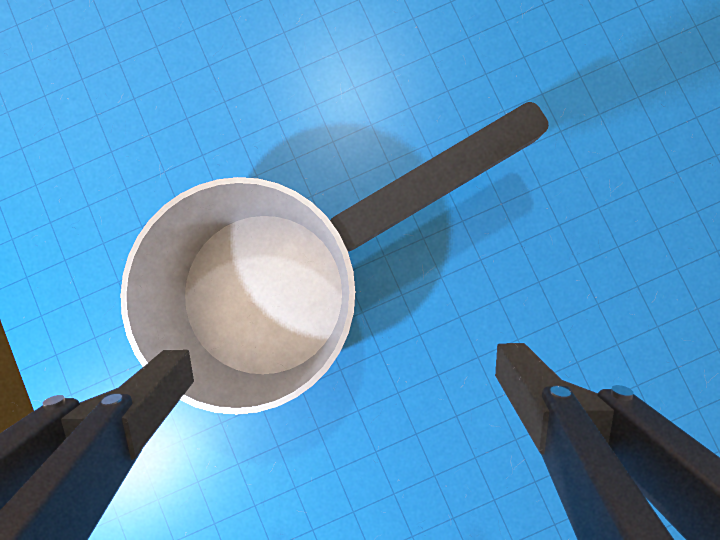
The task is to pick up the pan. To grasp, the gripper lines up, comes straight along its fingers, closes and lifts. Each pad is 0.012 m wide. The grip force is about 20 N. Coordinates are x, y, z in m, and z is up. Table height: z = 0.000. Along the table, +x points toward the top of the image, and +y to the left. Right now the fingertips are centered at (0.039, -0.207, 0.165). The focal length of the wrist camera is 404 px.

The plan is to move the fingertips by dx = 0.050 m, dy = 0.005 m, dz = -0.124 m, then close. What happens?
It swings in the fingers, since they grip too far from its center of mass.

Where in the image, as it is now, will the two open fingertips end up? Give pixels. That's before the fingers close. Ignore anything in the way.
(270, 255) and (426, 251)

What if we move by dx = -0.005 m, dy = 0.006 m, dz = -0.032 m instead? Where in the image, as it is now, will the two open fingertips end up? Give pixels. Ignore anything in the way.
(210, 365) and (456, 360)

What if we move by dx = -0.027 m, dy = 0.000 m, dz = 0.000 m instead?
(189, 448) and (498, 444)

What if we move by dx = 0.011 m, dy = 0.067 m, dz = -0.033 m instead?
(70, 326) and (309, 320)

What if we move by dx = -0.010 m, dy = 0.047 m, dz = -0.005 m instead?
(64, 391) and (355, 386)

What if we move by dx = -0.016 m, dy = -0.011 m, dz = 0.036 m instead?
(168, 457) and (590, 452)

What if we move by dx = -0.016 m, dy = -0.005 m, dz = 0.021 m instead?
(174, 435) and (537, 430)

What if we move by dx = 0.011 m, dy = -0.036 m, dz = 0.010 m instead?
(291, 335) and (624, 328)
